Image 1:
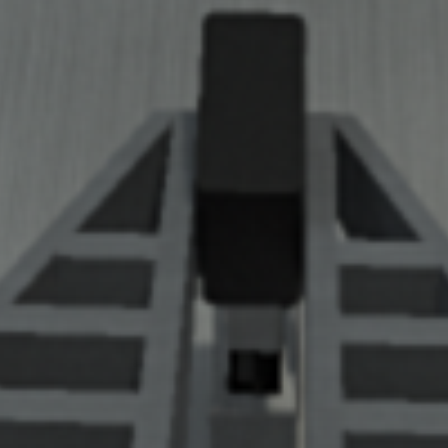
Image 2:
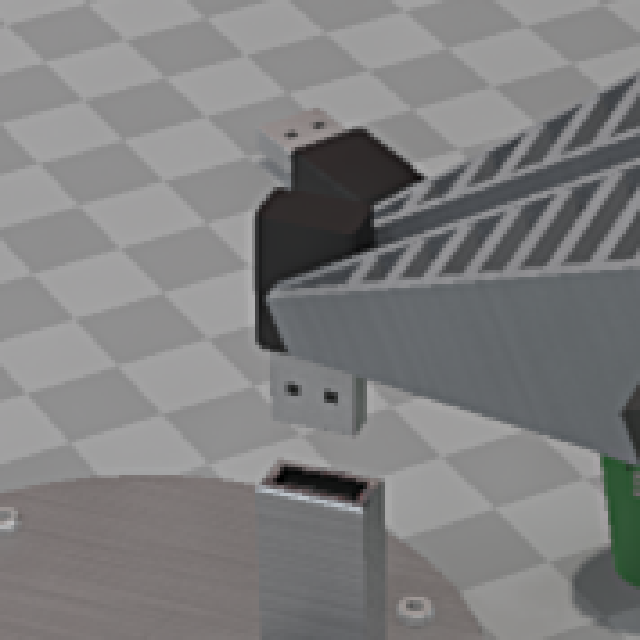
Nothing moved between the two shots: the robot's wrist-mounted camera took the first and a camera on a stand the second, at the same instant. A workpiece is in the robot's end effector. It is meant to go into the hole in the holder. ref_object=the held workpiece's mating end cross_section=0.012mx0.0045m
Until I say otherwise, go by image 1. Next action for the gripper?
It's lined up and straight, so guide it straight in.
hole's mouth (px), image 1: [256, 321]
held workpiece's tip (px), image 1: [255, 277]
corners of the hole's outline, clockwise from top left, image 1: [232, 250], [284, 252], [282, 396], [226, 394]
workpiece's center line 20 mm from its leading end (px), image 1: [253, 172]
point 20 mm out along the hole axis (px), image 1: [254, 226]
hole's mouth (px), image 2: [320, 482]
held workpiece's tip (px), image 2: [319, 420]
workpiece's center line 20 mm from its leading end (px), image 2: [315, 291]
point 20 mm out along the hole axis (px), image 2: [316, 356]
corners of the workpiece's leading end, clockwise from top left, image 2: [283, 403], [368, 420], [355, 438], [270, 420]
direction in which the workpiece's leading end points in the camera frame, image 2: [0.04, 0.82, 0.58]
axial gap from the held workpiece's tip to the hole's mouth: 10.0 mm
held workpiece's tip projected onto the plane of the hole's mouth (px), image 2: [320, 483]
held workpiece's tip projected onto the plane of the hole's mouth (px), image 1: [256, 322]
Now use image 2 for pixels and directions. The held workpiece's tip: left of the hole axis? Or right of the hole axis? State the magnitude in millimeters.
0.1 mm right
